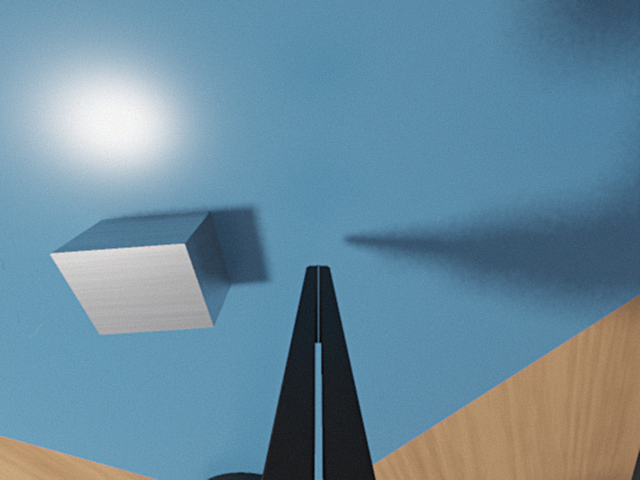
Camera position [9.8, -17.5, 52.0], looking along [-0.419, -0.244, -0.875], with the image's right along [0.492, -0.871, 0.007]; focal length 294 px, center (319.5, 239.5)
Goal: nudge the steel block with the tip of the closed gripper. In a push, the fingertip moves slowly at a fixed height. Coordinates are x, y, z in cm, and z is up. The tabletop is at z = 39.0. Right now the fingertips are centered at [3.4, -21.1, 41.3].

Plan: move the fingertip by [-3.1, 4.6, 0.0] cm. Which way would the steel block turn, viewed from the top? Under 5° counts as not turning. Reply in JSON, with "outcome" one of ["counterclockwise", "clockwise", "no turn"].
{"outcome": "no turn"}

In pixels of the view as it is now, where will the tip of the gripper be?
[193, 277]

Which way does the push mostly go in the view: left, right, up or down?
left

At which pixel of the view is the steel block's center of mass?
[156, 271]

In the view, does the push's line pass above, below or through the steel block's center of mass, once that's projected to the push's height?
Through it
